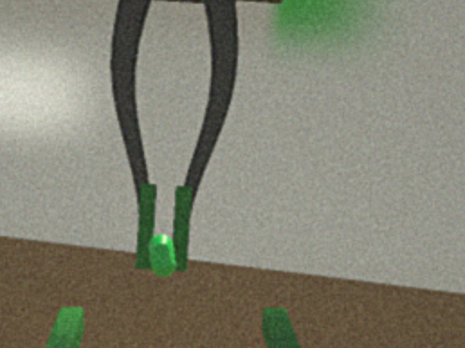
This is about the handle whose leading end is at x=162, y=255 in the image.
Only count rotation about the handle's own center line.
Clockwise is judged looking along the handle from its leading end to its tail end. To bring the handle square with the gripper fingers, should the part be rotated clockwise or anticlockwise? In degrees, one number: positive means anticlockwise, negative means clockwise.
-11
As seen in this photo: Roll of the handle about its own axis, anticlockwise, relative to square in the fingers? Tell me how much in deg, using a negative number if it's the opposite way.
11
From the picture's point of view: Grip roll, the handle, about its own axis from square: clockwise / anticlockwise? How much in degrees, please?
11° anticlockwise
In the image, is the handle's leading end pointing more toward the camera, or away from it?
Toward
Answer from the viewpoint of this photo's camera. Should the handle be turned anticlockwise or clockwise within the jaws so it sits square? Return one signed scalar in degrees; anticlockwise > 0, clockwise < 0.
-11
